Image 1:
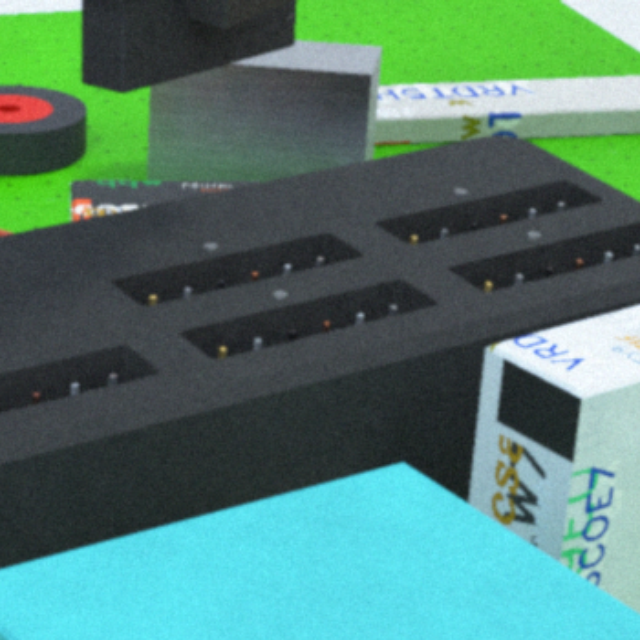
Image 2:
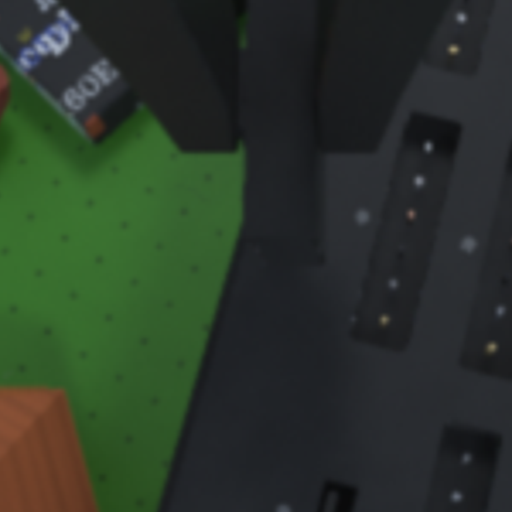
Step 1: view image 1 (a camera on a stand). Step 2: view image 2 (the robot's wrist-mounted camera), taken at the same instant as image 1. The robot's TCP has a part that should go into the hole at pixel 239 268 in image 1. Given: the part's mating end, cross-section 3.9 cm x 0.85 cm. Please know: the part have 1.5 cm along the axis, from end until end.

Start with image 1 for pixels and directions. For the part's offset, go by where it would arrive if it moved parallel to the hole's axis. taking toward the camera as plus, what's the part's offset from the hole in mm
-15.5 mm
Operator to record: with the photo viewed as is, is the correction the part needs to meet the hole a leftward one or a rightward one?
Rightward
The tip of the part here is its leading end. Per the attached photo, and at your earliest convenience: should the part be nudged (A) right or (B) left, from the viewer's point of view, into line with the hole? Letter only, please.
A
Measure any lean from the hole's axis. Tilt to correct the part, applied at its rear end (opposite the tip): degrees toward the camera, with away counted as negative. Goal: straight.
6°
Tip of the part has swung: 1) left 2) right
2
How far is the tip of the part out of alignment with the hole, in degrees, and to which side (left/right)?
4 degrees, right
